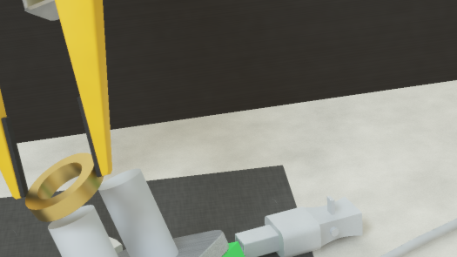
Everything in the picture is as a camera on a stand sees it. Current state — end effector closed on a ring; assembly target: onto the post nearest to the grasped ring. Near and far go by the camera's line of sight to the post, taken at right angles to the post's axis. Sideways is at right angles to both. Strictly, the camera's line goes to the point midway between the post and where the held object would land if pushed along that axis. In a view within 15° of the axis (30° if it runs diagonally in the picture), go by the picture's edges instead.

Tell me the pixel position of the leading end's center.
[70, 193]

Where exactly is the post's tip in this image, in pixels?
[71, 216]

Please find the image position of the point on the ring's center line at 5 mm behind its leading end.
[64, 186]

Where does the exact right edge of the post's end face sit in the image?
[93, 205]

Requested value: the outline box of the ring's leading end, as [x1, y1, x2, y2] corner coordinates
[35, 165, 104, 222]

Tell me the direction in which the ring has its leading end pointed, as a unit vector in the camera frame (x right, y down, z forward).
[0.42, 0.75, 0.51]

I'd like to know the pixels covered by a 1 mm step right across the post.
2.1

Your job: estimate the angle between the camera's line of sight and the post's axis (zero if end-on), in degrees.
77°

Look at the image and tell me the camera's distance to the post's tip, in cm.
58.1 cm

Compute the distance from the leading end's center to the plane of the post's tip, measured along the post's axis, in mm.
12.1 mm

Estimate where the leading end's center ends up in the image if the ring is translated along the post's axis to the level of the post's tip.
[80, 213]

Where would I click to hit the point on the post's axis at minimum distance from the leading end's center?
[60, 196]

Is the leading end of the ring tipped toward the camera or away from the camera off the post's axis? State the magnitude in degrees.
away, 14°

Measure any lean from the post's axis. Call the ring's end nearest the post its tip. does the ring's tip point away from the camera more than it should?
yes

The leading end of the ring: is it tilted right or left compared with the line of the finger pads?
right

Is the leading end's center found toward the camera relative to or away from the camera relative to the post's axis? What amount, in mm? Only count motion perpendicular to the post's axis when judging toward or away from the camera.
toward, 2.9 mm

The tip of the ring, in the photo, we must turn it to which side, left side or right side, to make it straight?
left
